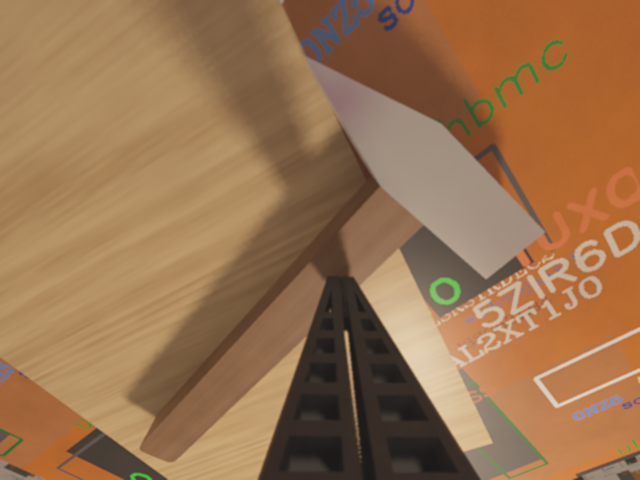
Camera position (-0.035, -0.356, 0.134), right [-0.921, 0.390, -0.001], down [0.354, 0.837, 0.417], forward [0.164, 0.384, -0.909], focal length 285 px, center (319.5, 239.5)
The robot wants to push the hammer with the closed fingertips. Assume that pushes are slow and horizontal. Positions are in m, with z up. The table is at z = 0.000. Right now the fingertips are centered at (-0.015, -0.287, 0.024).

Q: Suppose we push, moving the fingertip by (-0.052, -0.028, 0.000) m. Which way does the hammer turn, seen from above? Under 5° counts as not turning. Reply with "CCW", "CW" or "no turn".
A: no turn
